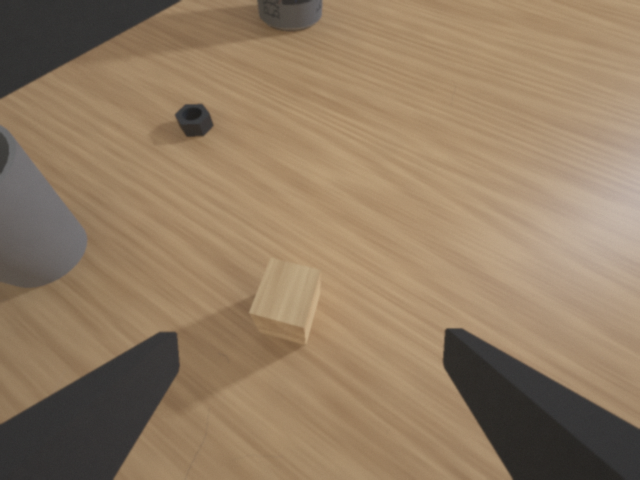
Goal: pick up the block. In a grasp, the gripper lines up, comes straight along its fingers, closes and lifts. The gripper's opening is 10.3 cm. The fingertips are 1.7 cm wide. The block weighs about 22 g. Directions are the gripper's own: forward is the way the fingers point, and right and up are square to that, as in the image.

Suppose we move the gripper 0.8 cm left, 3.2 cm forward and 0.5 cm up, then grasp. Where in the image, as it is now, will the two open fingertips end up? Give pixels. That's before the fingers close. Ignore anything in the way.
(186, 306) and (400, 303)

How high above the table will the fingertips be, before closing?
4.7 cm

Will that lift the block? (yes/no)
no
